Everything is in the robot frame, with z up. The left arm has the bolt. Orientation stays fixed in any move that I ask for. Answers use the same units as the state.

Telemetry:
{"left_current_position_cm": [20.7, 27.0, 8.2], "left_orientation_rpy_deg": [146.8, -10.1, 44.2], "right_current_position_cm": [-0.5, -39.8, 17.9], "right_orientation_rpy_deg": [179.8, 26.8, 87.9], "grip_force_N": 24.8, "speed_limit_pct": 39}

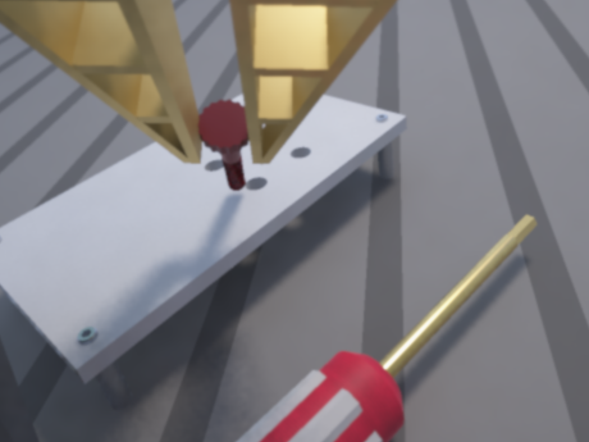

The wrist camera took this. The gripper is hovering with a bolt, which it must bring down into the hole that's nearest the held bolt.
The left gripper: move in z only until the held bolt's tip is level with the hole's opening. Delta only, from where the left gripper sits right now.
[0.0, 0.0, -0.4]
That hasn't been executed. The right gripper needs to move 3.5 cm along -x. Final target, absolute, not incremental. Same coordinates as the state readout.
[-4.0, -39.8, 17.9]
